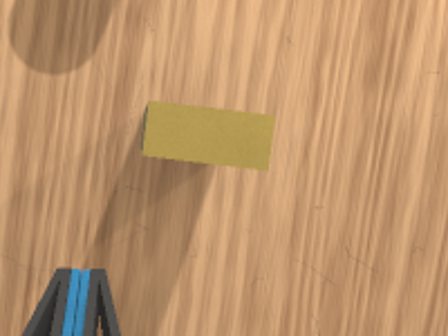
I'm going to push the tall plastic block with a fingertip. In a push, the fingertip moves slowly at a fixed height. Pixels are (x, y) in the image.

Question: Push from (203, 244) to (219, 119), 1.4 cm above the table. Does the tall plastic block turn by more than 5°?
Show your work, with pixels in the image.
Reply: In the image, it goes mostly up.
The center of mass is at (192, 134). Projected to the push's height, it's at (184, 133).
The push's line passes right of the center of mass.
Pushing up, right of the center of mass, turns it counterclockwise.
Answer: Yes
